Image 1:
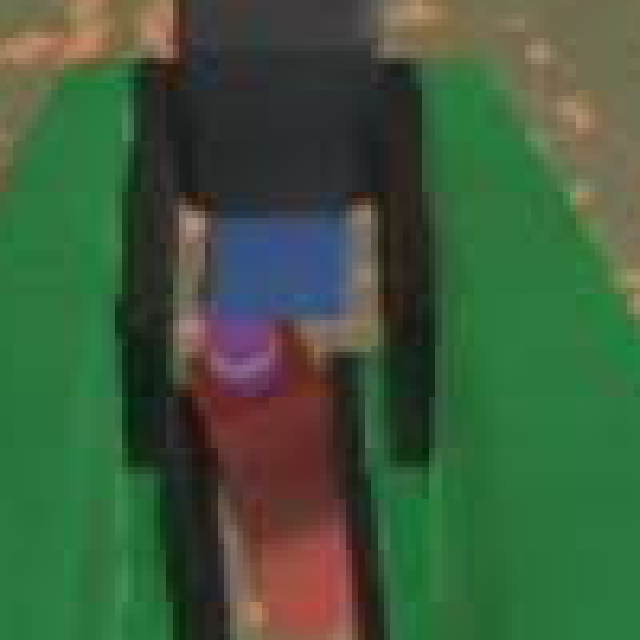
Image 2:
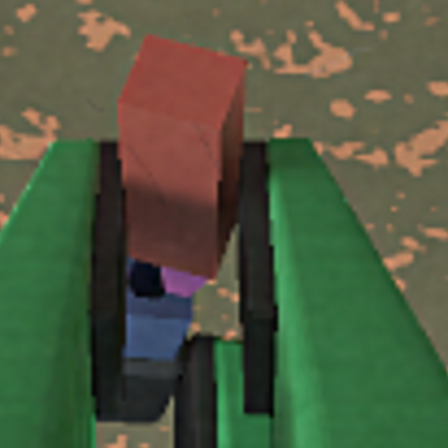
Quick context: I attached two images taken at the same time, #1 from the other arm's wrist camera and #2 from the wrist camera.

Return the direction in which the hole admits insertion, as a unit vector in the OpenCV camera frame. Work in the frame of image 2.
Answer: [-0.21, 0.46, 0.86]

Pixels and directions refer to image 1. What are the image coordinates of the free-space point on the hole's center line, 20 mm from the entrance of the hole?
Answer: (275, 485)

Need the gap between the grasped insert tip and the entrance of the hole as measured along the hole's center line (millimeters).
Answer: 1 mm

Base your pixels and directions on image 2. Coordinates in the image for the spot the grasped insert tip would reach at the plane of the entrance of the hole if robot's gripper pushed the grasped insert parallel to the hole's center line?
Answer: (182, 281)

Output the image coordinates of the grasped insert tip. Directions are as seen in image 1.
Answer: (225, 284)

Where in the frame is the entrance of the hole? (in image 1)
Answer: (275, 277)

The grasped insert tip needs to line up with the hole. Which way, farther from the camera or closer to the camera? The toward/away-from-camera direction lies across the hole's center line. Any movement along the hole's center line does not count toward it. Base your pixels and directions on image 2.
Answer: Closer

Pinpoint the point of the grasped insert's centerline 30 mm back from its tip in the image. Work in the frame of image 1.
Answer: (311, 571)

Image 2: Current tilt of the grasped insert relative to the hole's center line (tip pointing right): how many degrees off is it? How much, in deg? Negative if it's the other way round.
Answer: 10.9

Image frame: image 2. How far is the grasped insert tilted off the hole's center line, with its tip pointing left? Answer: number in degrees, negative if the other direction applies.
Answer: -10.9

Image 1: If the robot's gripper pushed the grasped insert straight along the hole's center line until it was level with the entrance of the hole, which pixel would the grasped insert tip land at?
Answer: (224, 278)

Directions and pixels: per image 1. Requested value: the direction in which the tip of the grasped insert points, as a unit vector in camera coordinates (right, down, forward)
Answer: [-0.18, -0.72, -0.67]

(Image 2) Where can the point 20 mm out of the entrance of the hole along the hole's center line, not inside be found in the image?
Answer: (190, 172)

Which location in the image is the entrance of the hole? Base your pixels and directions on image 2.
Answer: (148, 278)

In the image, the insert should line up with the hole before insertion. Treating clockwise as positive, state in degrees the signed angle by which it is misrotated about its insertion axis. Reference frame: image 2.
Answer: +18.1°

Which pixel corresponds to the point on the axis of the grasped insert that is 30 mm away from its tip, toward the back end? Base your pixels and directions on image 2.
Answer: (182, 101)

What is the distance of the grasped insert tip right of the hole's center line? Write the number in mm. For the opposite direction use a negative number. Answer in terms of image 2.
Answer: 3

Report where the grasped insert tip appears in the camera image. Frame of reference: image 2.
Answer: (183, 279)
